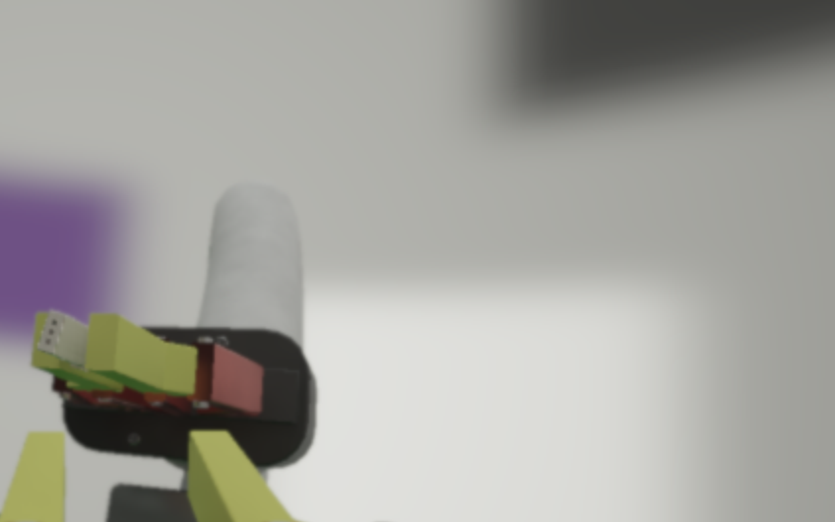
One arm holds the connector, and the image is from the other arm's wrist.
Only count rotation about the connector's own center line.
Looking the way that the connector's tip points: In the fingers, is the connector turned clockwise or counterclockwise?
Counterclockwise
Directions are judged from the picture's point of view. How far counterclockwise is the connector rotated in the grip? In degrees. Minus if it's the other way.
-14
